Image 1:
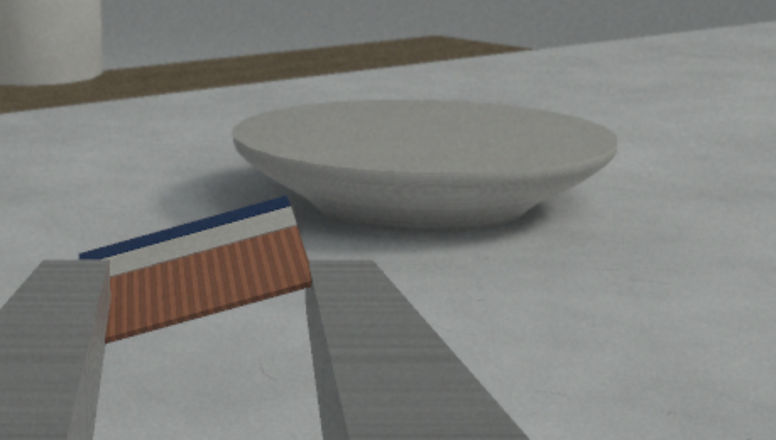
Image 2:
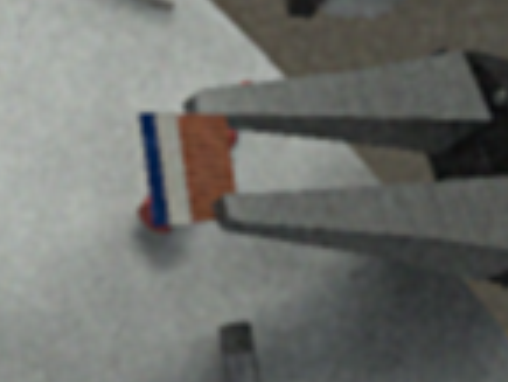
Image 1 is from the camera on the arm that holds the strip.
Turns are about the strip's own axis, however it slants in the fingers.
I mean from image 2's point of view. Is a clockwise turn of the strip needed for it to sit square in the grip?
No
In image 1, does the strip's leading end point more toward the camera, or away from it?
Away
